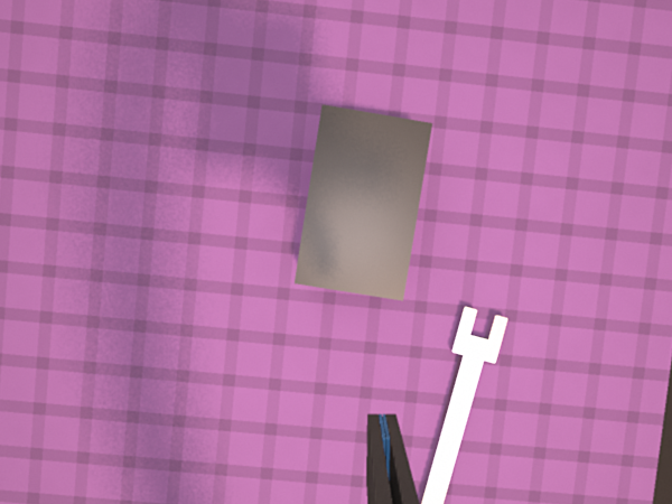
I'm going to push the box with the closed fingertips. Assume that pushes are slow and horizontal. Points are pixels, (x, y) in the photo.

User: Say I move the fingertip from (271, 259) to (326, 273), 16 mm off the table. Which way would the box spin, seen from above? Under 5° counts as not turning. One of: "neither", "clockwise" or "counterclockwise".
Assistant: counterclockwise
